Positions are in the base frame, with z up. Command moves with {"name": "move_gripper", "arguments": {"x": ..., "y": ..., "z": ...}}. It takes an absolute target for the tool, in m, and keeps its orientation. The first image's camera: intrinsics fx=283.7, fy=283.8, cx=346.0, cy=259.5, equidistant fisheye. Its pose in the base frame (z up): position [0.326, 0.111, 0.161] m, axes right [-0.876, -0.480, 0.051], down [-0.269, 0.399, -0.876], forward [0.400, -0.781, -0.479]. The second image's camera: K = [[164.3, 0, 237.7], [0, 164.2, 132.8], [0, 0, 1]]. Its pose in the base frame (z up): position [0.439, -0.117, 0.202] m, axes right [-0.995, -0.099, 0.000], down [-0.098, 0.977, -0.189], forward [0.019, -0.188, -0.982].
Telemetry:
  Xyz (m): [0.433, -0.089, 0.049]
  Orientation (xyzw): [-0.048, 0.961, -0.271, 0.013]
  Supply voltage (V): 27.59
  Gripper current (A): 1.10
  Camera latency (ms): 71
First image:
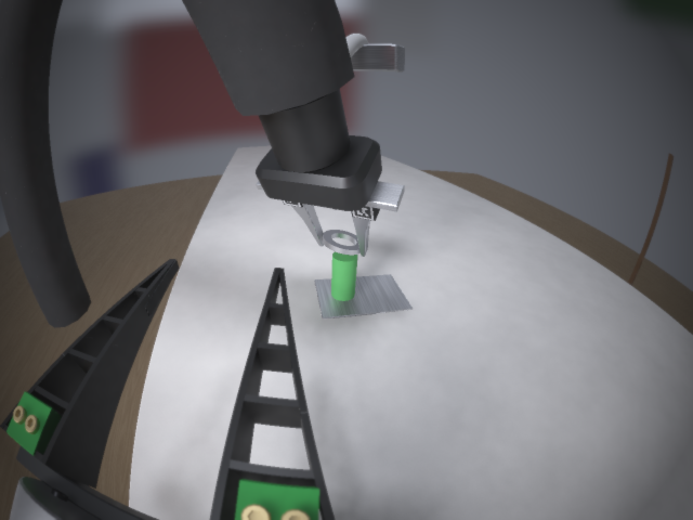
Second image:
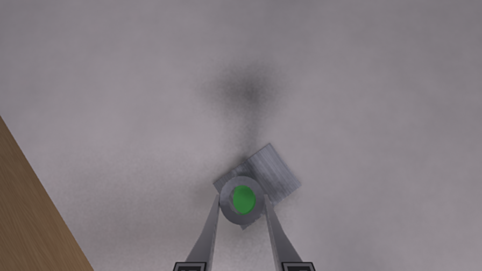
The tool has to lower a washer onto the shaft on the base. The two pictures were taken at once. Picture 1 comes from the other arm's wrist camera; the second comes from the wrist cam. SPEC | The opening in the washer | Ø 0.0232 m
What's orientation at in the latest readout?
[-0.048, 0.961, -0.271, 0.013]
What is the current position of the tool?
[0.433, -0.089, 0.049]
